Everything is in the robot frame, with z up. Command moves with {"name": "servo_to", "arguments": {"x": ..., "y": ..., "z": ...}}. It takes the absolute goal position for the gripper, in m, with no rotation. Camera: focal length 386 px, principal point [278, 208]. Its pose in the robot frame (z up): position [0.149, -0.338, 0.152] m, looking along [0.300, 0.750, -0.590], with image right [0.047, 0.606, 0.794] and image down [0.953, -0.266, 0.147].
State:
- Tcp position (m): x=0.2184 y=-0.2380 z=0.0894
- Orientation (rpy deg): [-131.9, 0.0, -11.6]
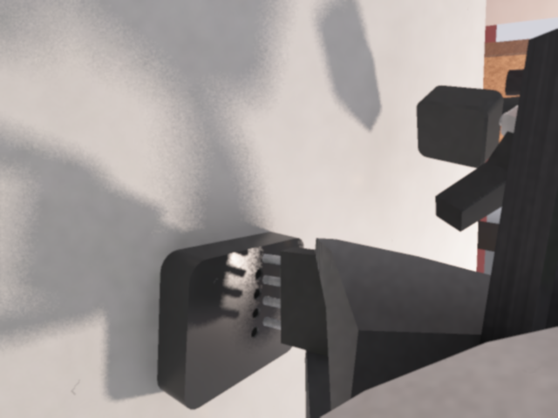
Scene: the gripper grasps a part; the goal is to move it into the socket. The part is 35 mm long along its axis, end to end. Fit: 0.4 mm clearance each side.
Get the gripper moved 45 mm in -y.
{"name": "servo_to", "arguments": {"x": 0.2184, "y": -0.2830, "z": 0.0894}}
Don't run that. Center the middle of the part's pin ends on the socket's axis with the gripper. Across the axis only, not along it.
{"name": "servo_to", "arguments": {"x": 0.2269, "y": -0.2367, "z": 0.0894}}
